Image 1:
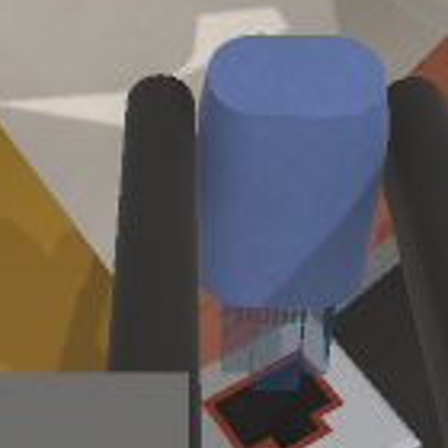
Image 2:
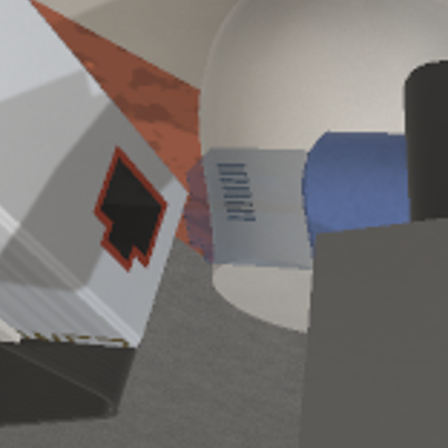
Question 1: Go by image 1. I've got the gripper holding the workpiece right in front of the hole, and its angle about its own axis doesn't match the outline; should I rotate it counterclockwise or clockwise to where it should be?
Rotate it 32.5° counterclockwise.
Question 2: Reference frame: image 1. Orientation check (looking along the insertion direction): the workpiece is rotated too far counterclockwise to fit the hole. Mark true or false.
False
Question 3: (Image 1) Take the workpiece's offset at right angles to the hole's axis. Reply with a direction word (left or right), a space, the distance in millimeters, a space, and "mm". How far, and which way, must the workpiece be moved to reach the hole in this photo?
right 0.6 mm
